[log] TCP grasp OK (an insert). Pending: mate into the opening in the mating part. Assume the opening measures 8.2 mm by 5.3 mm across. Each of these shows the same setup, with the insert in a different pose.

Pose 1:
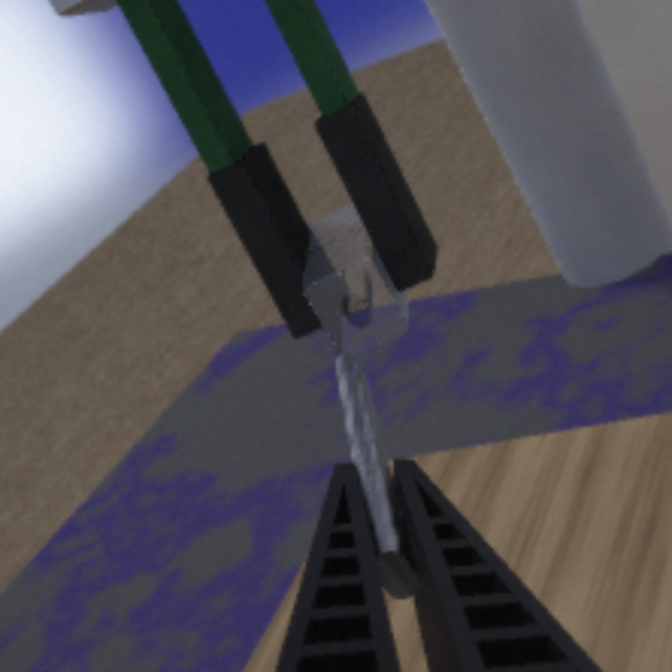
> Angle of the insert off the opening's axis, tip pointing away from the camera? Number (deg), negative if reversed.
11.4
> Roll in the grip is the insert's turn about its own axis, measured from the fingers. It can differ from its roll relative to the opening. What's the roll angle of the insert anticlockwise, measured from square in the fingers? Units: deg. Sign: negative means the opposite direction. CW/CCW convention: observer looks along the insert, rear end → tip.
29.1
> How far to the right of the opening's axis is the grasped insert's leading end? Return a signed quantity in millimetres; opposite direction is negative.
-1
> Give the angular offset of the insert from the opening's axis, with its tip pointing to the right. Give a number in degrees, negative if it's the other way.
-4.7
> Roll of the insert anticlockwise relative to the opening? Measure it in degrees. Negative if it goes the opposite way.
3.5
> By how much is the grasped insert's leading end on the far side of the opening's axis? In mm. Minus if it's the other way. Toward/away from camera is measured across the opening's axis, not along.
-3
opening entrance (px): [356, 311]
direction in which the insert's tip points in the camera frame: [-0.13, -0.36, 0.92]

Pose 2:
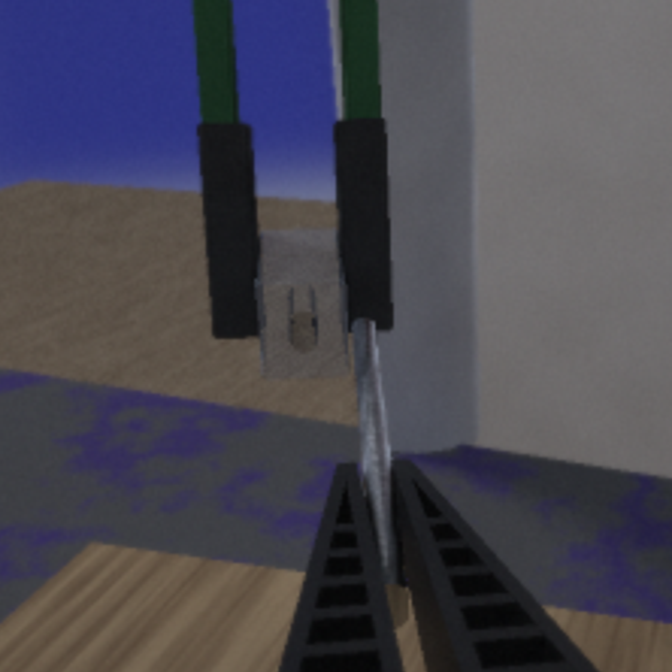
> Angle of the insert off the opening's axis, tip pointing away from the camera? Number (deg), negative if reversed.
-4.8
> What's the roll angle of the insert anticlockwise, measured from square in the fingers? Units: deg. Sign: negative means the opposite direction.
0.2
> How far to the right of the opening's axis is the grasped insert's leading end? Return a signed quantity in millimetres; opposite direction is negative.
11
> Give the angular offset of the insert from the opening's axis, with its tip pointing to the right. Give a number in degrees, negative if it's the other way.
1.8
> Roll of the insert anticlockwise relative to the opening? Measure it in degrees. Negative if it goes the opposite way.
0.2
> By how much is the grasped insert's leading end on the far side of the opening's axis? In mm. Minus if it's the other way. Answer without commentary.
1
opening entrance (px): [303, 331]
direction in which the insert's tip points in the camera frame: [-0.08, -0.50, 0.86]

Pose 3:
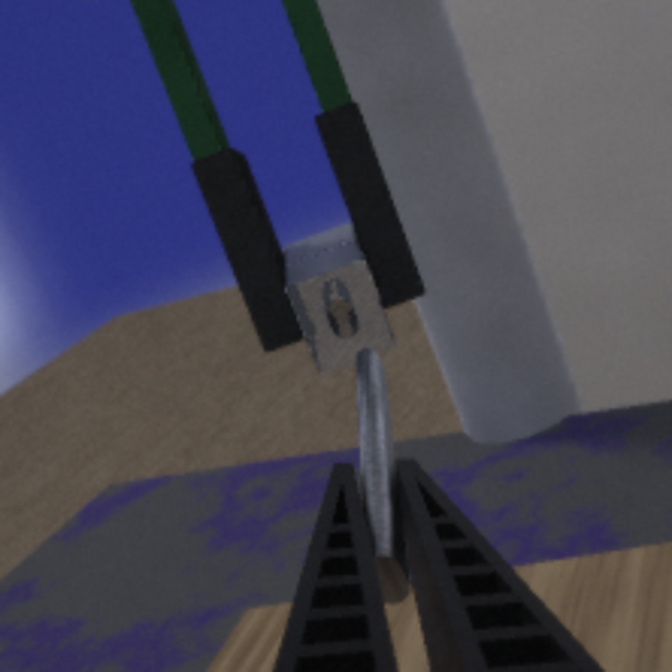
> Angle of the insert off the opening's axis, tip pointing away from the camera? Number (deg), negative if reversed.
-0.4
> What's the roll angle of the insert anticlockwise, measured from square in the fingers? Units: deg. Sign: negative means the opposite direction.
21.9
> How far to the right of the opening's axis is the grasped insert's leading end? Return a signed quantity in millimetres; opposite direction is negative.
3
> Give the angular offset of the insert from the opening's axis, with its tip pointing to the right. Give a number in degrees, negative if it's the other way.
3.7
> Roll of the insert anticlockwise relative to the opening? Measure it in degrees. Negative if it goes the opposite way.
4.0
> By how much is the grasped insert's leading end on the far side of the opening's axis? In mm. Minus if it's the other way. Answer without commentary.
7
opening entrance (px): [342, 319]
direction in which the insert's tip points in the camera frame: [-0.06, -0.38, 0.92]

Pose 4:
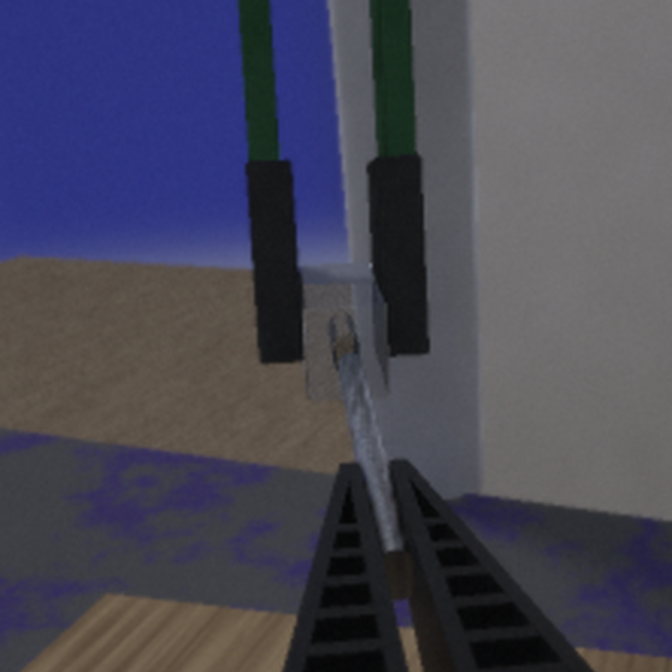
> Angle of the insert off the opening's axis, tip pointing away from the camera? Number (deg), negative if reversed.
0.0
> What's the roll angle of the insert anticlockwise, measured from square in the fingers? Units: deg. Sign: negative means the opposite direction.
0.0
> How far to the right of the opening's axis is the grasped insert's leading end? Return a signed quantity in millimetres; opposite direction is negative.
0
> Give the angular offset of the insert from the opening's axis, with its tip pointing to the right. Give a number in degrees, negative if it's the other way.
0.0
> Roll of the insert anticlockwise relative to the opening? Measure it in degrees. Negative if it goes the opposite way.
0.0
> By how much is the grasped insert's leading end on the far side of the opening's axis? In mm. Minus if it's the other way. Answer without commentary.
0
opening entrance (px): [346, 354]
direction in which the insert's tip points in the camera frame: [-0.13, -0.36, 0.92]

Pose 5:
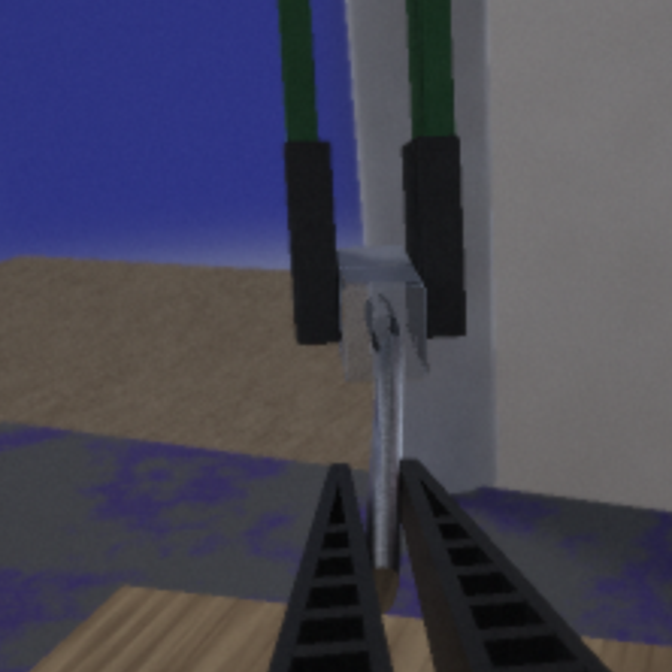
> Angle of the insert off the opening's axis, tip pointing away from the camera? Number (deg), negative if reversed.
-1.8
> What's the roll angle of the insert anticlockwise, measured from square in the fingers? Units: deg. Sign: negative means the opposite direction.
-15.6
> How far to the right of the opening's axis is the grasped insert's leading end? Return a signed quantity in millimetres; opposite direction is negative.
0
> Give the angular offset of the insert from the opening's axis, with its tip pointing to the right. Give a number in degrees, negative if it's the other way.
8.1
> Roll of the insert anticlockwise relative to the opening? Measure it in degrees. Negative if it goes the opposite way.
-15.9
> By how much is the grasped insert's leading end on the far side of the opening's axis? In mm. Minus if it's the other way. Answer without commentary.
0
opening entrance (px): [385, 335]
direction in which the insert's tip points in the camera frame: [0.00, -0.43, 0.90]
